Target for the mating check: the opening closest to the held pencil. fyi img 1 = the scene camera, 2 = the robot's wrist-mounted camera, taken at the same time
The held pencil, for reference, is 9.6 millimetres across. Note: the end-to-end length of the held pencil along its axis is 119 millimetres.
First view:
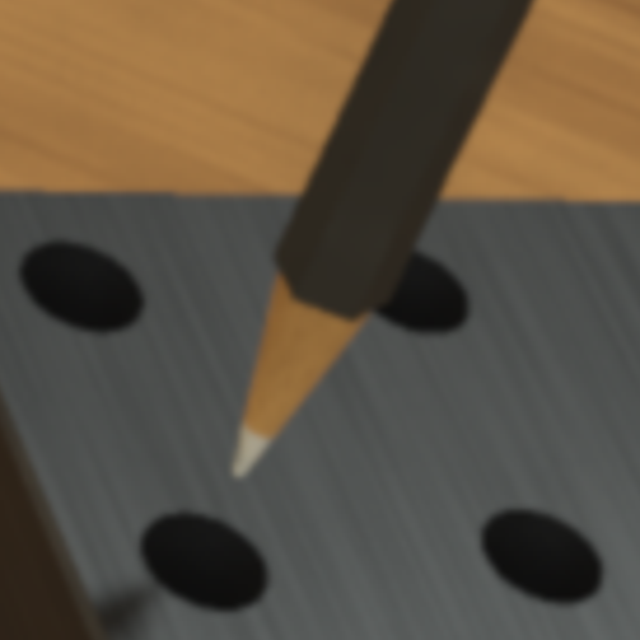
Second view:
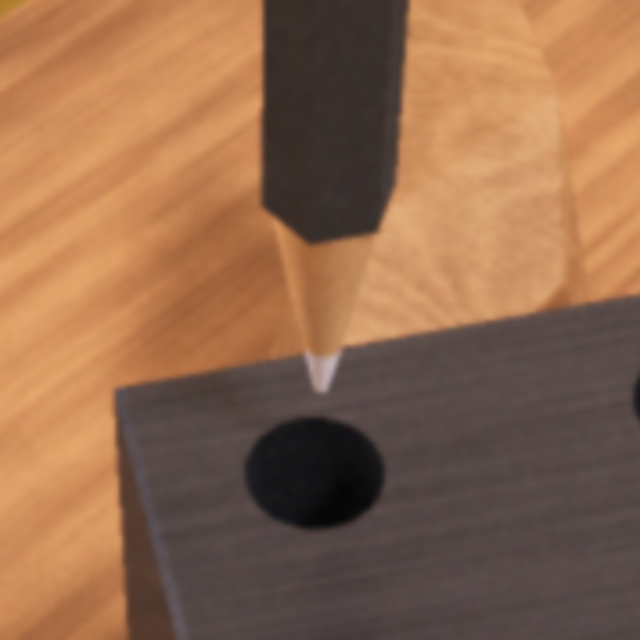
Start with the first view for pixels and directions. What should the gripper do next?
Shift the held pencil 1 mm right. Then slide it straight in.
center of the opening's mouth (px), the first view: (204, 561)
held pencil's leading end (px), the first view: (238, 472)
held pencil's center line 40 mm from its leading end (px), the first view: (417, 95)
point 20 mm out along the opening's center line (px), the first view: (288, 384)
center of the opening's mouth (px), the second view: (314, 472)
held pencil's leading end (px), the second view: (321, 387)
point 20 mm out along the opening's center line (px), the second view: (321, 305)
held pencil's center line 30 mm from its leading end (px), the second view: (332, 102)
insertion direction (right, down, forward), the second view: [0.01, 0.55, 0.83]
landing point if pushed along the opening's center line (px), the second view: (317, 467)
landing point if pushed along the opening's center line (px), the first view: (197, 558)
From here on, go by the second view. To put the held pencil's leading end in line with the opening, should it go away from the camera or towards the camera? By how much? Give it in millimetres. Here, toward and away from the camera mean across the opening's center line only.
towards, 1 mm
